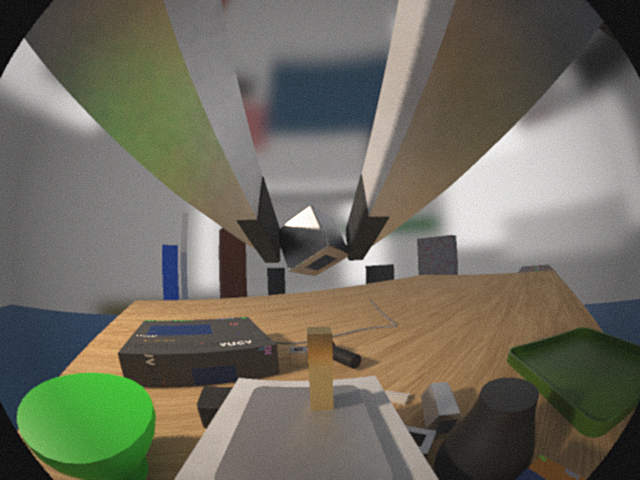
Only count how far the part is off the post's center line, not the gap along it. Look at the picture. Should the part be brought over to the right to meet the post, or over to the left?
left
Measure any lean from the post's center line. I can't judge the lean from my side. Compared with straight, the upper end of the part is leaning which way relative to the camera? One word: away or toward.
away
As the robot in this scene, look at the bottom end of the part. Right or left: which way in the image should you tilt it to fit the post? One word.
left
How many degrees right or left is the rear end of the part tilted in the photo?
19° left.
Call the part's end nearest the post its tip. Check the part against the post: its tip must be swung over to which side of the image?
Left
